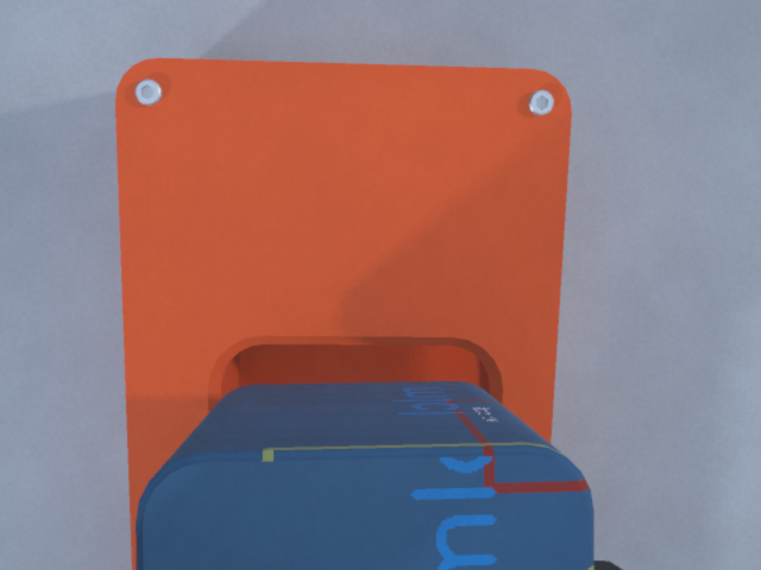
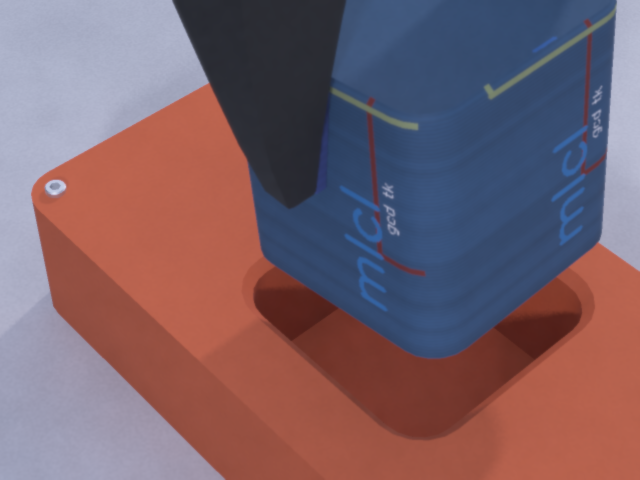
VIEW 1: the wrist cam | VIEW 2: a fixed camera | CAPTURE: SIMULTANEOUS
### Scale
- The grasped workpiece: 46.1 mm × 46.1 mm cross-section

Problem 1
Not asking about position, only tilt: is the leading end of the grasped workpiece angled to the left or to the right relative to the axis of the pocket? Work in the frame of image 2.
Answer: Right

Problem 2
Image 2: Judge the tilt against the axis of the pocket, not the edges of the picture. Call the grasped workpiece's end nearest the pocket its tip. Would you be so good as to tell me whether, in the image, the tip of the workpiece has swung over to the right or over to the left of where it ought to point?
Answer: It has swung 7° over to the right.

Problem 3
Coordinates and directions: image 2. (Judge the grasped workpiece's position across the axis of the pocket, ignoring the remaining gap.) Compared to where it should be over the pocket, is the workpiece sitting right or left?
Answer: right

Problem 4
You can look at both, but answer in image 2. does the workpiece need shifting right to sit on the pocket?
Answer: no

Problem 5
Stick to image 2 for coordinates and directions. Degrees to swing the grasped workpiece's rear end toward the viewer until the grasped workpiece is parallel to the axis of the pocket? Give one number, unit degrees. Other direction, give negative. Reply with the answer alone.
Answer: 6

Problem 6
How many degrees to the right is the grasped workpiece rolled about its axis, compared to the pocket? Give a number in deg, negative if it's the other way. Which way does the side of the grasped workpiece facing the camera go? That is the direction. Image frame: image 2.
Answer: 1

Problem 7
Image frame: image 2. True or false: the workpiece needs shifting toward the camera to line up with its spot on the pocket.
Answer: False

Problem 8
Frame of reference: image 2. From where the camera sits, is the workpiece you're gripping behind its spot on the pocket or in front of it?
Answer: In front
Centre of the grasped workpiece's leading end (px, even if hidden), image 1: [357, 525]
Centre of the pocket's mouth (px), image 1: [355, 476]
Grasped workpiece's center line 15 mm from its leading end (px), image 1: [360, 560]
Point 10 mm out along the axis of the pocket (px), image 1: [357, 501]
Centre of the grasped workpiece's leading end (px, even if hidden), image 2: [429, 240]
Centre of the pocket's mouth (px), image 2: [417, 293]
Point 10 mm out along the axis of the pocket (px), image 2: [421, 256]
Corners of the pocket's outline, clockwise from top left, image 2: [235, 285], [416, 166], [601, 301], [419, 446]
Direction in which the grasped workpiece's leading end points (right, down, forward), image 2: [0.09, 0.76, 0.64]
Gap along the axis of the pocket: 1.55 cm
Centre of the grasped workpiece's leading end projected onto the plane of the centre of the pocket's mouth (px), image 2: [423, 298]
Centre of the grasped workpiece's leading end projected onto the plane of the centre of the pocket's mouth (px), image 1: [354, 484]

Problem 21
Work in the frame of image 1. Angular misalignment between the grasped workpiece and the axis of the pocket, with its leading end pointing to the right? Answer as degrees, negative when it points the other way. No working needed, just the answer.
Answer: -1

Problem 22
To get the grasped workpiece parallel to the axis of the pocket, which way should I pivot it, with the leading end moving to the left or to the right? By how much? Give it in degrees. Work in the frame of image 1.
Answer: Right, 1°
